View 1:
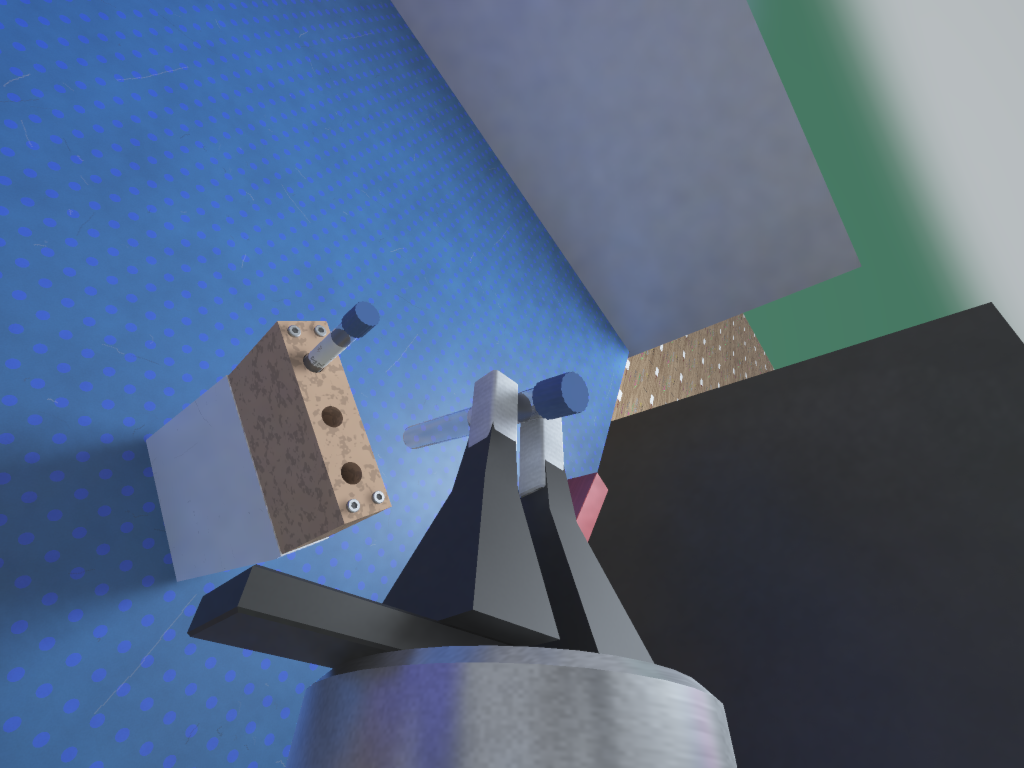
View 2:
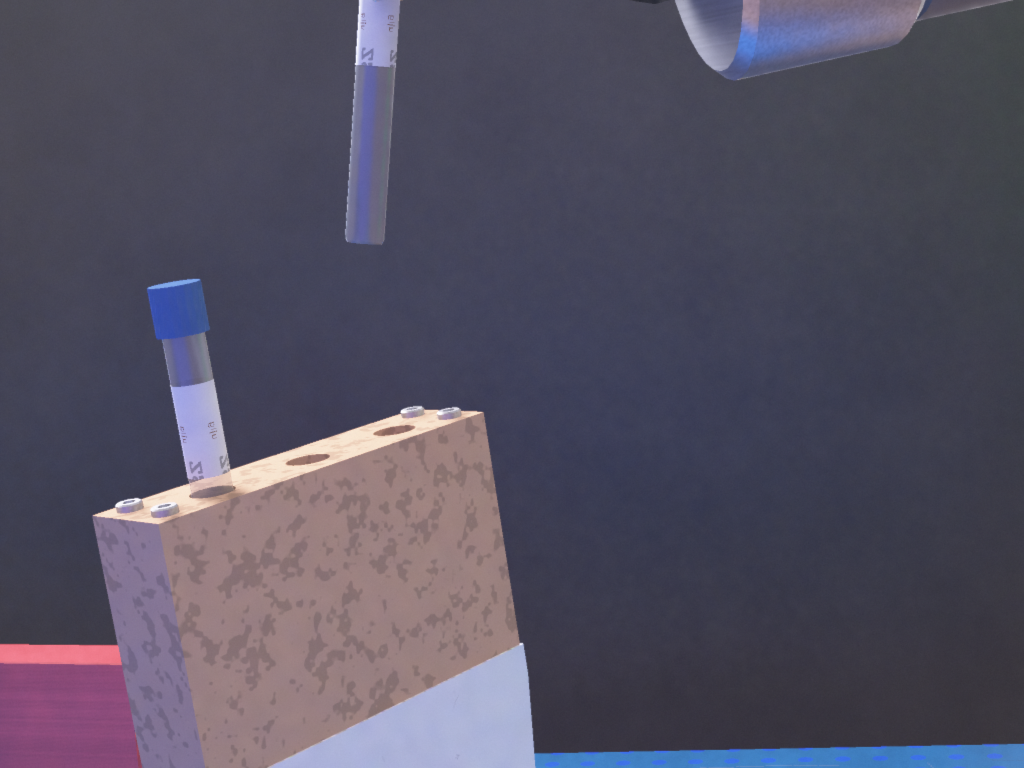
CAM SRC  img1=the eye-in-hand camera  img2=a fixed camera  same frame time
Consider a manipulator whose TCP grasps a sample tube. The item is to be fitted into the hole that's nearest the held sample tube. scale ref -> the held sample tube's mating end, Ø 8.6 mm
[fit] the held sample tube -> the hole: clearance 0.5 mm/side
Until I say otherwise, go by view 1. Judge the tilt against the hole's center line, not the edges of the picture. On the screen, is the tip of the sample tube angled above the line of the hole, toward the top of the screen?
Yes
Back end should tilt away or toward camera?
away
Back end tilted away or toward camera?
toward
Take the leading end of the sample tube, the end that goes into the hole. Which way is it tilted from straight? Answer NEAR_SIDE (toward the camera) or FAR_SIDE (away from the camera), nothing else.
FAR_SIDE
